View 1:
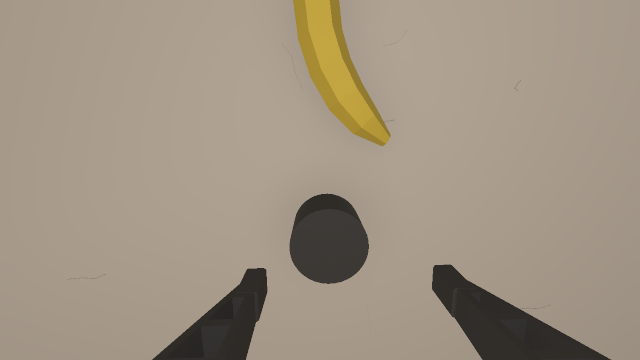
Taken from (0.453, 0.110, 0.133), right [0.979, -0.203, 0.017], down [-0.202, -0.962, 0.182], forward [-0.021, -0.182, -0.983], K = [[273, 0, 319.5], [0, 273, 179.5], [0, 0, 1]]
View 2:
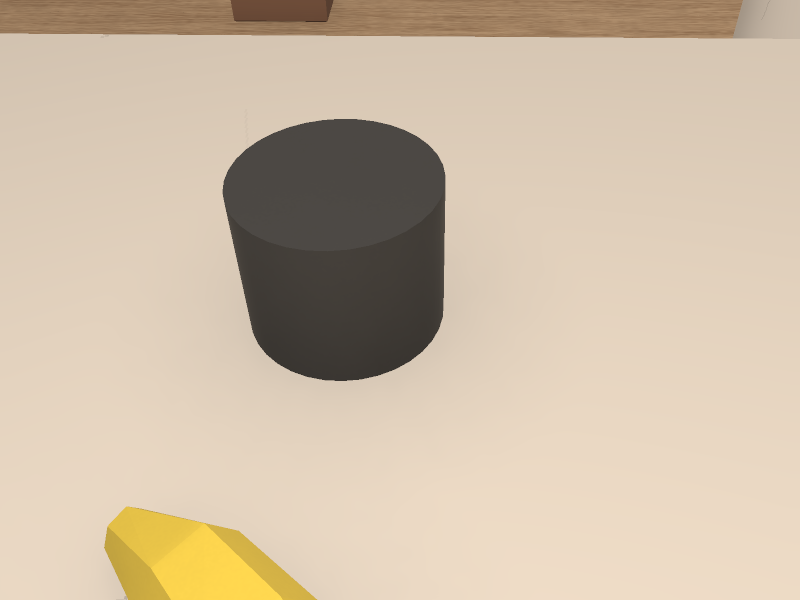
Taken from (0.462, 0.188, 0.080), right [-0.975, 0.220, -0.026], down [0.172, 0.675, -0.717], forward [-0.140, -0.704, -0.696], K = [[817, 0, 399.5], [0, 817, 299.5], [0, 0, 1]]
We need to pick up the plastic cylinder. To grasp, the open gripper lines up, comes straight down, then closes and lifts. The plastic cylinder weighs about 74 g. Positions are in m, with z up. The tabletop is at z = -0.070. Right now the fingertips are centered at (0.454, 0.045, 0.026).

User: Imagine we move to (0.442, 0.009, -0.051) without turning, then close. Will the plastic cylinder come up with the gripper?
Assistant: No

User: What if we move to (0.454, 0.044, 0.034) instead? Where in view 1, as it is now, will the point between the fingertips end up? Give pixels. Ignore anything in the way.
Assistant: (352, 289)

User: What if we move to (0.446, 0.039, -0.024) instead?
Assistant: (328, 245)

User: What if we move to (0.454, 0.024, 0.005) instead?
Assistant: (352, 293)

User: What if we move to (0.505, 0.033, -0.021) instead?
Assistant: (426, 237)
